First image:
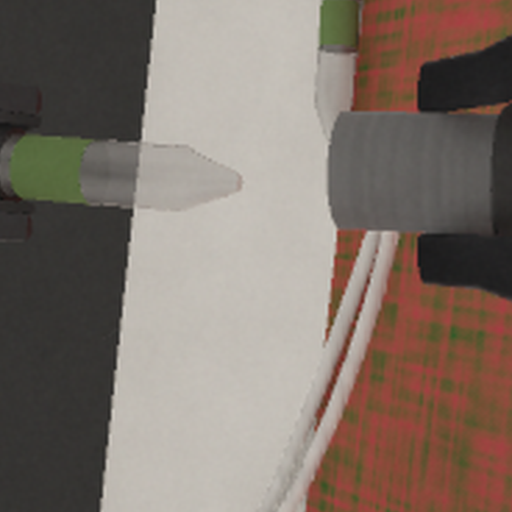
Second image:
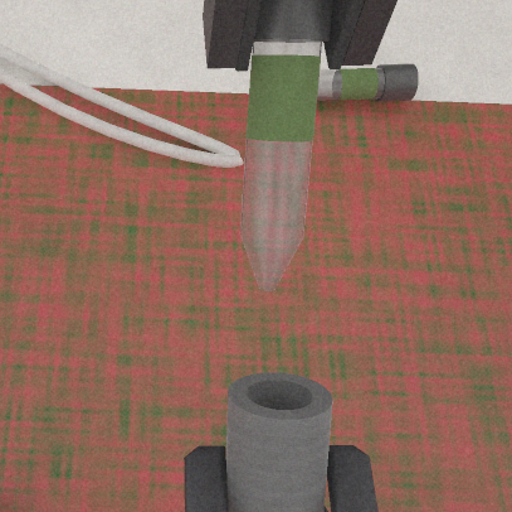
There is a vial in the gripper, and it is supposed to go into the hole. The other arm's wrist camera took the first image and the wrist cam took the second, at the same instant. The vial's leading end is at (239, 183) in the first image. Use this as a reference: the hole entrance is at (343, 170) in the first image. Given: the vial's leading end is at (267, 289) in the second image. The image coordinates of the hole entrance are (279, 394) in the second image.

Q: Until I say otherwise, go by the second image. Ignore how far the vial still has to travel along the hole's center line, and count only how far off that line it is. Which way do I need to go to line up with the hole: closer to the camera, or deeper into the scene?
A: Closer to the camera.

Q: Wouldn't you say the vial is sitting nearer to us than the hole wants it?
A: No

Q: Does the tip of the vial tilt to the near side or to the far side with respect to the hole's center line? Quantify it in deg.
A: near side, 2°

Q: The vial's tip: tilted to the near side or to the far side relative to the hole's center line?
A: near side

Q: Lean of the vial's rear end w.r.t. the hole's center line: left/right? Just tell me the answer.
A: right

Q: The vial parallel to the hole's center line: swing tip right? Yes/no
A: yes

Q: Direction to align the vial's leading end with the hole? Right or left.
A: right

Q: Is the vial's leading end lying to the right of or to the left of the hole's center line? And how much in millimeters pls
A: left, 2.9 mm
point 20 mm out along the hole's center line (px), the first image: (216, 165)
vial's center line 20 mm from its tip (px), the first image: (122, 174)
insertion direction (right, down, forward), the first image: [0.96, 0.04, -0.28]
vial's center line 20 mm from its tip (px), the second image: (276, 169)
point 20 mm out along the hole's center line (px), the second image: (285, 282)
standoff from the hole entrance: 17.6 mm
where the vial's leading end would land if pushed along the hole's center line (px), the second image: (262, 383)
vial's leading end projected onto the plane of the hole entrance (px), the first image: (349, 187)
